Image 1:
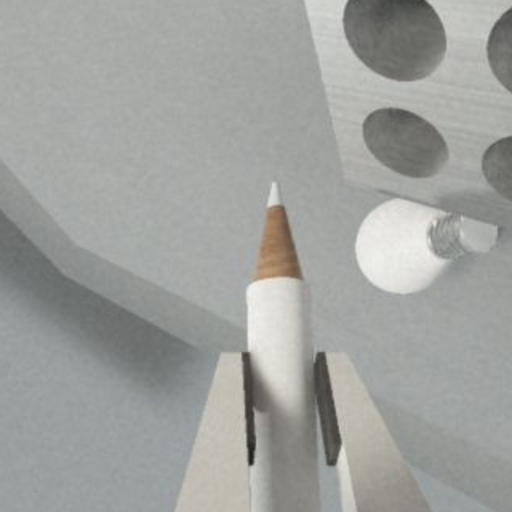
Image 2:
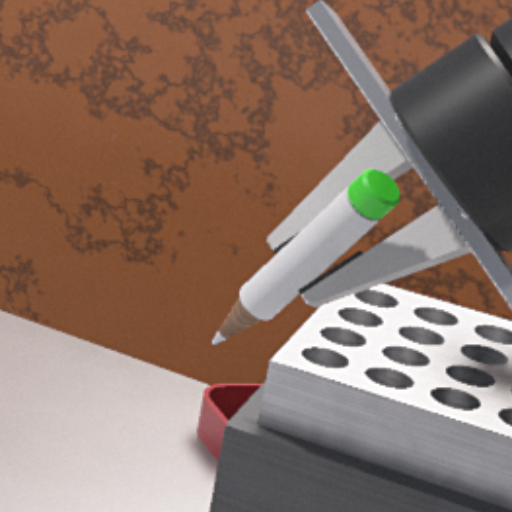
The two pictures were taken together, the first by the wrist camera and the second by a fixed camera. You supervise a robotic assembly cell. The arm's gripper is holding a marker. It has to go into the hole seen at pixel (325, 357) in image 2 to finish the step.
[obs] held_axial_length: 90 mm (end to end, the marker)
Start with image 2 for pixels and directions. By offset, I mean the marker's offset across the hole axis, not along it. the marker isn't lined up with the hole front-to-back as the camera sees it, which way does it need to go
back, away from the camera

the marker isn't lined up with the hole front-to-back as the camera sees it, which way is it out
forward, toward the camera

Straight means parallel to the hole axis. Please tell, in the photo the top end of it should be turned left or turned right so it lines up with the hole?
left

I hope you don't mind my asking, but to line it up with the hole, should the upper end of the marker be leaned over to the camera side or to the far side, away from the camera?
Far side

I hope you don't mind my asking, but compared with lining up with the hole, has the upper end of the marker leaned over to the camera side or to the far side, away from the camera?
Camera side

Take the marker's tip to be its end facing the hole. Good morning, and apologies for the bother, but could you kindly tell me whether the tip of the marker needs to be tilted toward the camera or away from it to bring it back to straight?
Toward

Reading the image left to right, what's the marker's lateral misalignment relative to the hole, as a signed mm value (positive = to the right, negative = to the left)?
-35.7 mm

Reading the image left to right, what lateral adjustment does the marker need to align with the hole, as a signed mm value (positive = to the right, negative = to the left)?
+35.7 mm

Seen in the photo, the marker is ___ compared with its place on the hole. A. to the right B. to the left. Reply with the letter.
B
